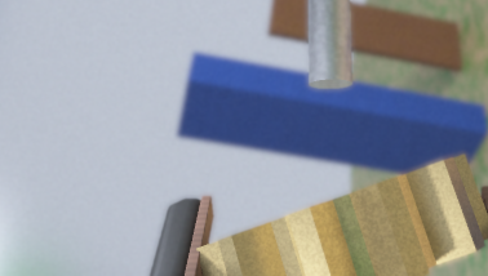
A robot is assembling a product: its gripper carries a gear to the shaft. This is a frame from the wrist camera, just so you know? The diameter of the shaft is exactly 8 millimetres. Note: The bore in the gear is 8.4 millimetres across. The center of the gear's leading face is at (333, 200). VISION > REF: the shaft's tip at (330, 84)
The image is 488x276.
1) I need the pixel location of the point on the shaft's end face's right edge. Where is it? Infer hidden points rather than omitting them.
(353, 83)
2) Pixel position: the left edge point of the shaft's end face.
(308, 85)
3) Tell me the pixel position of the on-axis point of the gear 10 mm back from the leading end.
(351, 258)
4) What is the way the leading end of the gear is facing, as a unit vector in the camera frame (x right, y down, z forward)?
[-0.32, -0.91, 0.27]
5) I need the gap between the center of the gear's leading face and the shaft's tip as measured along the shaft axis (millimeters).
20 mm
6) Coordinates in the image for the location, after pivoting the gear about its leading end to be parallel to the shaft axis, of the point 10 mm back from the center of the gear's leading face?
(334, 261)
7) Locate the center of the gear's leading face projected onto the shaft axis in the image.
(333, 198)
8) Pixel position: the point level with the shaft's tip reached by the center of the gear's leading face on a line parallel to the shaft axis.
(330, 88)
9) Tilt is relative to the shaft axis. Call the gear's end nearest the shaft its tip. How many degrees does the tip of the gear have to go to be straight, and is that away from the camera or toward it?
4°, away from the camera
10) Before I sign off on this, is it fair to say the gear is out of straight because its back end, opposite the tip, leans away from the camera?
Yes
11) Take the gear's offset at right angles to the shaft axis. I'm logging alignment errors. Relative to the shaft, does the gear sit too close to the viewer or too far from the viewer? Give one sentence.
It sits too far from the viewer.
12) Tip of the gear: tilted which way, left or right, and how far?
17° to the left
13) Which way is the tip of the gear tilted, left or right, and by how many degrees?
Left, 17 degrees
